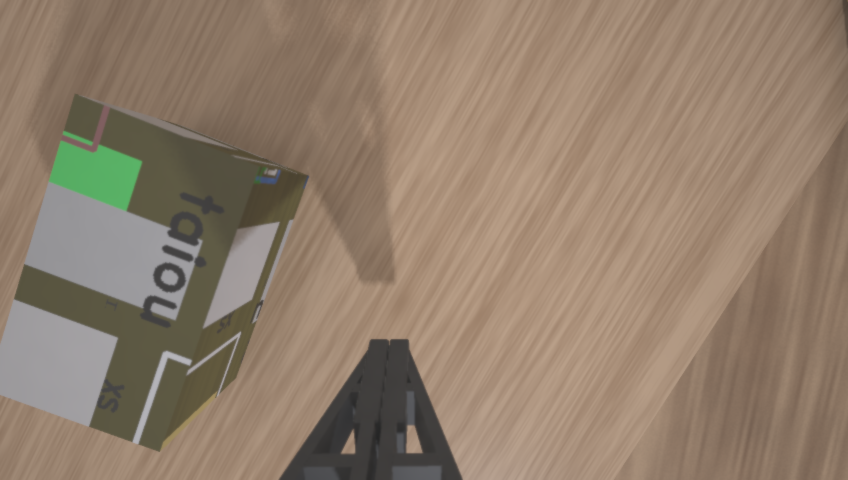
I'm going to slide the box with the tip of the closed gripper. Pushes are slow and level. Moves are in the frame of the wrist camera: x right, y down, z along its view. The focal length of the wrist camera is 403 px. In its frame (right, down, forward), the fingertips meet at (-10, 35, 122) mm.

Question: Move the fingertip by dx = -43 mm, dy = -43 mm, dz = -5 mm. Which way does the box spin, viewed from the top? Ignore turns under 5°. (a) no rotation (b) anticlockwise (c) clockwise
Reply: b

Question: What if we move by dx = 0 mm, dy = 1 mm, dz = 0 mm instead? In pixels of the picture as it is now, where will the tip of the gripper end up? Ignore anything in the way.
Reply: (390, 359)

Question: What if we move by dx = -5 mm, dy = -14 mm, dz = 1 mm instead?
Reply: (373, 309)

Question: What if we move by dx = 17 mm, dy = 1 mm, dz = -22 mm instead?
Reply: (449, 386)
